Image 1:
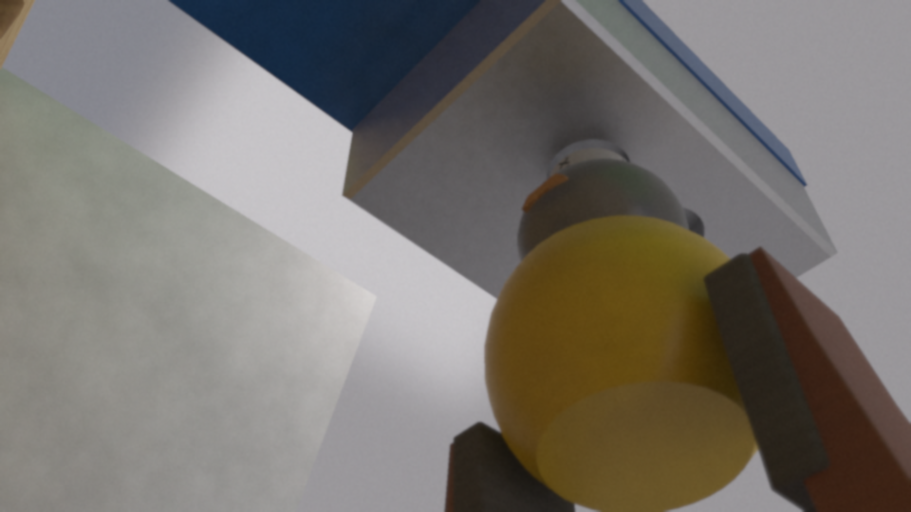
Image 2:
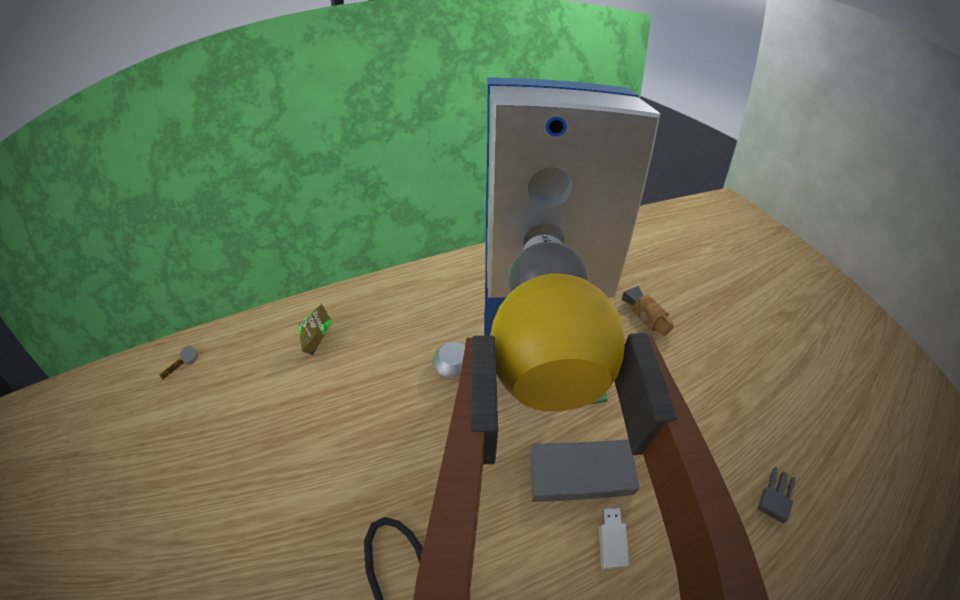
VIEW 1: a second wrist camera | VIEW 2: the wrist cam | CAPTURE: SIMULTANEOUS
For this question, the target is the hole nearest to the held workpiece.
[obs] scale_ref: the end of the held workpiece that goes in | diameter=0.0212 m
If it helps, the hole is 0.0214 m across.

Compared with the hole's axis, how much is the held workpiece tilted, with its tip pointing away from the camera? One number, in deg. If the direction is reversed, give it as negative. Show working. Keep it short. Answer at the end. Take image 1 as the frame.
Tip at [590, 182]
50 mm back along its center line: [618, 326]
If it were straight, that would be at [620, 334]
The difference has a component of 8.0 px closer to the camera
At about 3.35 px/mm, that's 8.0 / 3.35 = 2.4 mm
Its back end leans asin(2.4 / 50) = 3° that way, so its tip points farther from the camera
So: 3

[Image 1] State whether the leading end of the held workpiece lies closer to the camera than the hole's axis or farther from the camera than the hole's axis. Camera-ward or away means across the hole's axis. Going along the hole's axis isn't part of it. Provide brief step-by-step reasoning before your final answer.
Image 1: tip at [590, 182], hole at [589, 174]
Image 2: tip at [543, 250], hole at [544, 240]
Let g be the gap along the axis, d the offset away from image 1's camera, and s the offset to the right in image 1
s ≈ -0.1 mm
In image 1 it looks 2.0 mm out along the axis: 0.61 g + 0.79 d = 2.0
In image 2 it looks 4.8 mm out along the axis: 0.58 g - 0.53 d - 0.62 s = 4.8
Solving: g = 6.1 mm, d = -2.2 mm
So: closer

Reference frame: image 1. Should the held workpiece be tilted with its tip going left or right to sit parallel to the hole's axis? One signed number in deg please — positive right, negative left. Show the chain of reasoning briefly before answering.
Tip at [590, 182]
50 mm back along its center line: [618, 326]
If it were straight, that would be at [620, 334]
The difference has a component of 0.1 px left
At about 5.11 px/mm, that's 0.1 / 5.11 = 0.0 mm
Its back end leans asin(0.0 / 50) = 0° that way
So: 0
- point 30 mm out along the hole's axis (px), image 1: [605, 254]
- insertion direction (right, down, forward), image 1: [0.00, -0.67, 0.74]
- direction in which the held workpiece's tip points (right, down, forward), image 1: [0.01, -0.64, 0.77]
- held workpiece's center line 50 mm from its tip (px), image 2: [554, 325]
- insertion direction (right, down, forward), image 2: [0.00, -0.67, 0.74]
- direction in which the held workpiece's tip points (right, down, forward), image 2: [0.03, -0.70, 0.71]
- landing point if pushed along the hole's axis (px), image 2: [541, 243]
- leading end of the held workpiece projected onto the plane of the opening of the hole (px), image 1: [587, 168]

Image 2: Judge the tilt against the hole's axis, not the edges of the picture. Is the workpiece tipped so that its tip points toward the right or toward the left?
Its tip points toward the right.

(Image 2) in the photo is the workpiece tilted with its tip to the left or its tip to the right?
right

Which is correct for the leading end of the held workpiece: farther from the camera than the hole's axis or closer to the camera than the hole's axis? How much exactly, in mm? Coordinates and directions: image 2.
farther, 1.5 mm

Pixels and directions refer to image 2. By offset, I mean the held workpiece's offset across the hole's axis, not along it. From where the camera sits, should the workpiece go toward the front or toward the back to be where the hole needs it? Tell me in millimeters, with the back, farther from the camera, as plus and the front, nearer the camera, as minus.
-1.5 mm
